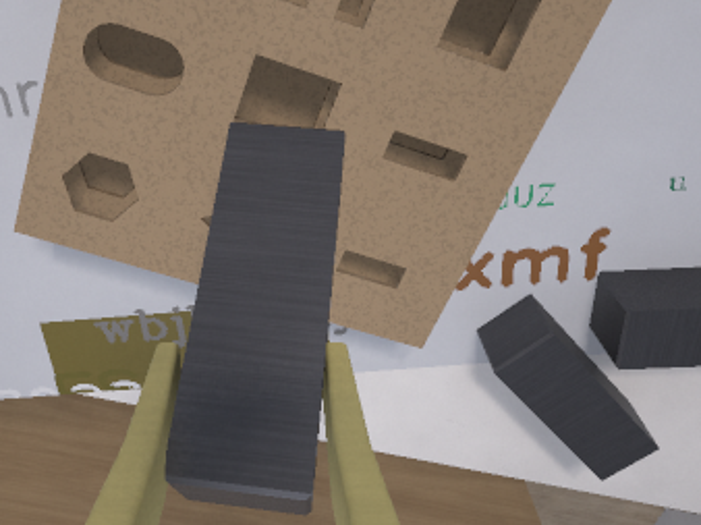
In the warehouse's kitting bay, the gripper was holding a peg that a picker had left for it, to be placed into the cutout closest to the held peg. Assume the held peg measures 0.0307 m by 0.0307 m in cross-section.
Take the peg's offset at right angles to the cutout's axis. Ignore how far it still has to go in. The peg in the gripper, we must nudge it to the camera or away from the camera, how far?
Away from the camera, 2.9 mm.
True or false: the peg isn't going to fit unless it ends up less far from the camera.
False
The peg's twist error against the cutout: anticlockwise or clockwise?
The twist error is anticlockwise.
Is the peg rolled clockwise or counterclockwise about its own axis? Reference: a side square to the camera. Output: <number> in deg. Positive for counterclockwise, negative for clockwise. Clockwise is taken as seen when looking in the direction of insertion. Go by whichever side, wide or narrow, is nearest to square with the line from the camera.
6
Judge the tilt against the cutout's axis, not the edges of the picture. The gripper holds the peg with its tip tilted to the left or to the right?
The tip is tilted to the right.
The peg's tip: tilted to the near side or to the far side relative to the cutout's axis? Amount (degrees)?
near side, 34°
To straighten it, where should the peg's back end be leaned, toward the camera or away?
It should be leaned toward the camera.
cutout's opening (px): [284, 110]
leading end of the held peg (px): [289, 155]
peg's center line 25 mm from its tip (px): [278, 233]
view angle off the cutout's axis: 19°
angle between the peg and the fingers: 35°
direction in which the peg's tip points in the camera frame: [0.12, -0.86, 0.50]
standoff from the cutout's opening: 47.4 mm
